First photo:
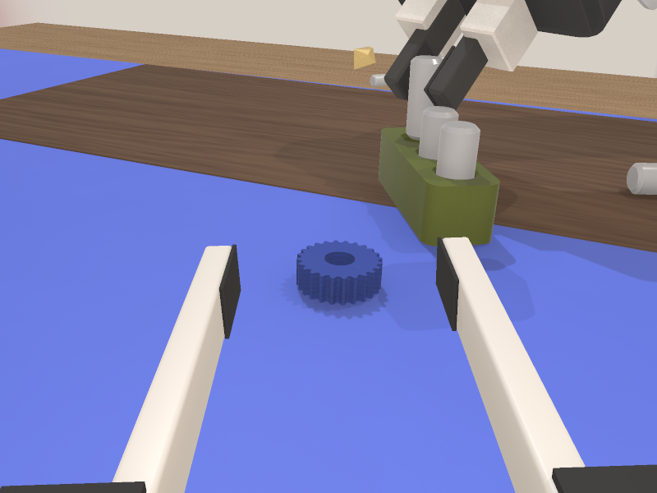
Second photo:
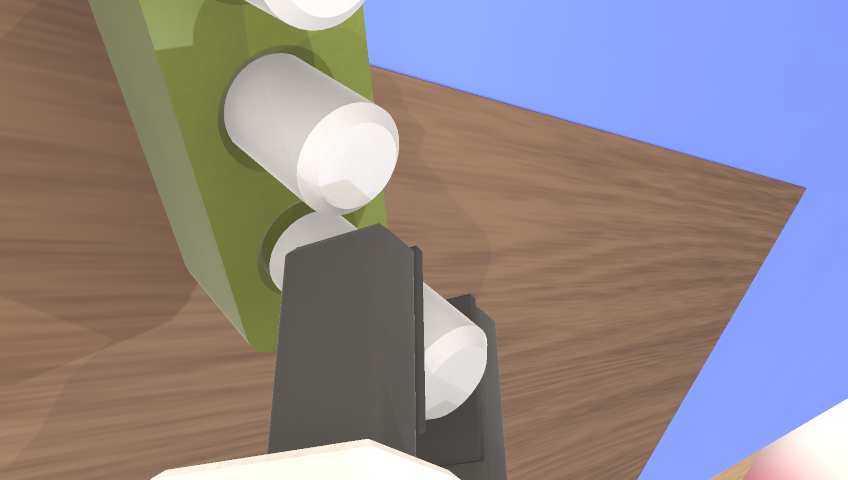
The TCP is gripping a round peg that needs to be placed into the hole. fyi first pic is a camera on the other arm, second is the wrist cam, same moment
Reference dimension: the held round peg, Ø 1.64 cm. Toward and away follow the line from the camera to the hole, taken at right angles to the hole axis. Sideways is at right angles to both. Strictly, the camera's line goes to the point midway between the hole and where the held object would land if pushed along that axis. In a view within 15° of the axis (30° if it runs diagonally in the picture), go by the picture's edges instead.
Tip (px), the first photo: [421, 137]
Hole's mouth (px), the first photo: [420, 137]
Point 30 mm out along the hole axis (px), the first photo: [425, 77]
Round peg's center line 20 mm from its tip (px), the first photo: [425, 97]
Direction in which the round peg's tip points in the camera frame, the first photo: [-0.02, 0.91, 0.41]
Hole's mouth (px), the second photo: [309, 246]
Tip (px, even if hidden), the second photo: [305, 247]
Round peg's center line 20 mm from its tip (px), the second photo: [373, 309]
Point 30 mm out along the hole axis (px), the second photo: [414, 342]
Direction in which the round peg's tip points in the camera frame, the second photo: [-0.64, -0.48, 0.61]
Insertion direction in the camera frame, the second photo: [-0.63, -0.47, 0.62]
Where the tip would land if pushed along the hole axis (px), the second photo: [304, 246]
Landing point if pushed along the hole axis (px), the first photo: [421, 137]
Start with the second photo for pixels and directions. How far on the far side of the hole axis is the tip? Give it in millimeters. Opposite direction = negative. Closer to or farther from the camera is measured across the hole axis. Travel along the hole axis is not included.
-0.7
